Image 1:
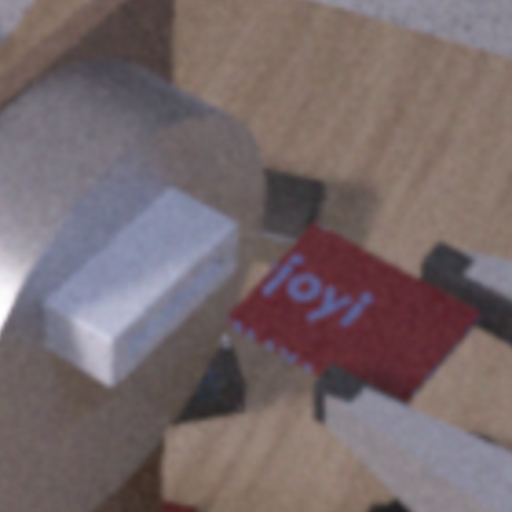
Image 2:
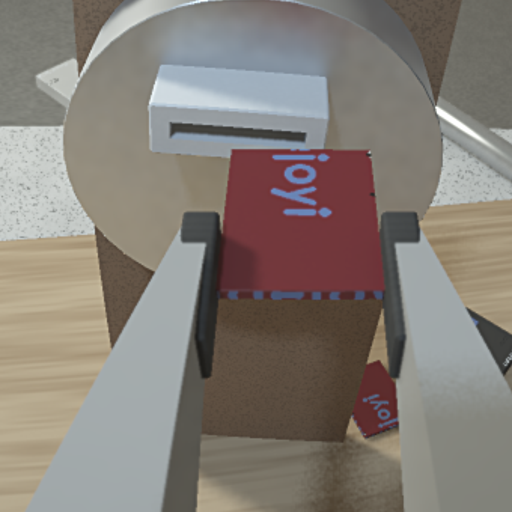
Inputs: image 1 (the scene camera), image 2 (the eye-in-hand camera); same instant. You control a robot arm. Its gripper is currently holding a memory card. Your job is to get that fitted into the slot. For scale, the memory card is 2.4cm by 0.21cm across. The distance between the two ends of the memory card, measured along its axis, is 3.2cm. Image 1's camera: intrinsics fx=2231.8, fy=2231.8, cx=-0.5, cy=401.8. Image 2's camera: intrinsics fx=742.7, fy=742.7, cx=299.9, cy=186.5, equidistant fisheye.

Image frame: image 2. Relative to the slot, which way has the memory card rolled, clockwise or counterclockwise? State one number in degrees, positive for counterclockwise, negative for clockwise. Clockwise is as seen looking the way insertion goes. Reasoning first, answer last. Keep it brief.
Across its leading end, its midline runs from (231,153) to (369,153)
Matched to the slot, that would run from (231,147) to (369,158)
So it's rolled about 6° counterclockwise
So: 6

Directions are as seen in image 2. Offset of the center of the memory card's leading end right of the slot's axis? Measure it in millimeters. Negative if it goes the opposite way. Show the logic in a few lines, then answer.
Leading end at (300,153), slot at (237,135)
Gap along the axis ≈ 10.2 mm
Pushed straight in, it lands at (300,119)
Its miss has a component of 62.5 px right
Scale that way ≈ 5.38 px/mm
Offset = 62.5 / 5.38 = 11.6 mm
So: 11.6

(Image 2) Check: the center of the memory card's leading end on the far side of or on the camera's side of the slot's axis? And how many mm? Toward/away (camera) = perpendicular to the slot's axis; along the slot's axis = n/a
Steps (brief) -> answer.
Image 2: leading end at (300,153), slot at (237,135)
Image 1: leading end at (270,271), slot at (176,305)
Let g be the gap along the axis, d the offset away from image 2's camera, and s the offset to the right in image 2
s ≈ 11.6 mm
In image 2 it looks 1.9 mm out along the axis: 0.6 g + 0.79 d - 0.05 s = 1.9
In image 1 it looks 10.5 mm out along the axis: 0.92 g + 0.33 d + 0.23 s = 10.5
Solving: g = 10.2 mm, d = -4.6 mm
So: 4.6 mm to the camera's side
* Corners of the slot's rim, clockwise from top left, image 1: (127,343), (224,251), (223,267), (127,359)
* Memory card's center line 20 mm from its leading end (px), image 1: (373,330)
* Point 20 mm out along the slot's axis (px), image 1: (276,362)
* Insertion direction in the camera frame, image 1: [-0.76, -0.48, 0.44]
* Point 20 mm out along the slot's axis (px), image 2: (229,207)
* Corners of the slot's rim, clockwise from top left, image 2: (169,122), (306,132), (304,148), (169,138)
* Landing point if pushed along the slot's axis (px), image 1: (219,243)

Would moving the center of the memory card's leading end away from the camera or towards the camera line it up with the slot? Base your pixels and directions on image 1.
Towards
